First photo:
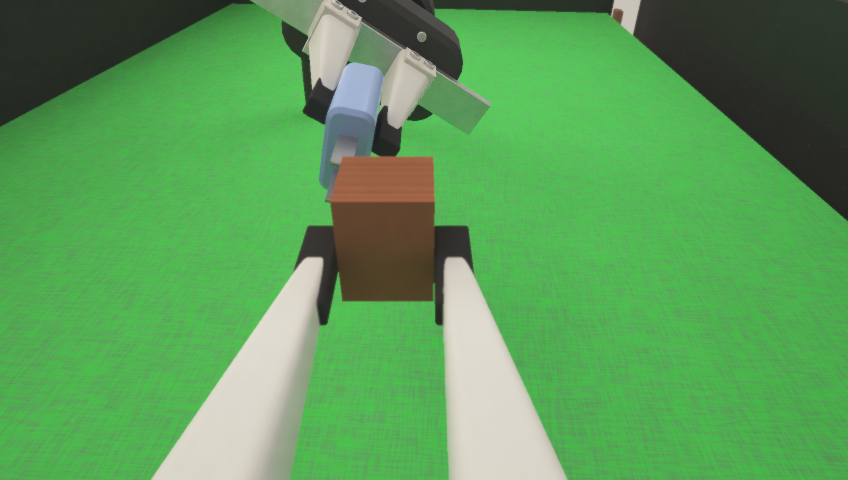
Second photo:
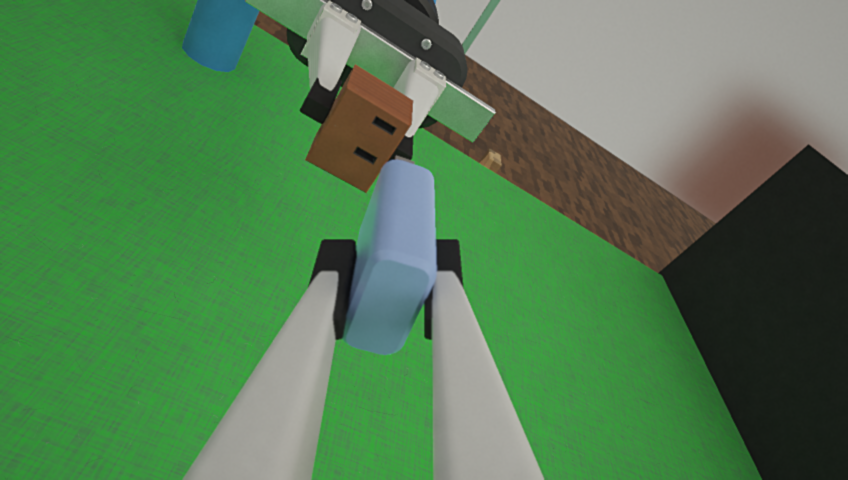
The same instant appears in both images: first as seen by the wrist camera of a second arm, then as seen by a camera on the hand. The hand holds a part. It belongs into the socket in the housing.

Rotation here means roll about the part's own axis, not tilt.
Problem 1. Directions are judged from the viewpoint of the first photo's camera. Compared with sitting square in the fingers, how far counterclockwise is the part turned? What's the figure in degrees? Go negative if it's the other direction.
20
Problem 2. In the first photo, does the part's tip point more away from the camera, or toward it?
Toward
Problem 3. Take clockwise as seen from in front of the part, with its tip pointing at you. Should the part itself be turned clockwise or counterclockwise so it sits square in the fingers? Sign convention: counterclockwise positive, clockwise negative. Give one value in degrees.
-20
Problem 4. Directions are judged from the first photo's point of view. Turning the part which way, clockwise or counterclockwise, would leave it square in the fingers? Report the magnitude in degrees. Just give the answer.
Clockwise, 20°
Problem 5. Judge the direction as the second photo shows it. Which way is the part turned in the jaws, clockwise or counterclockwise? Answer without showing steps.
Clockwise
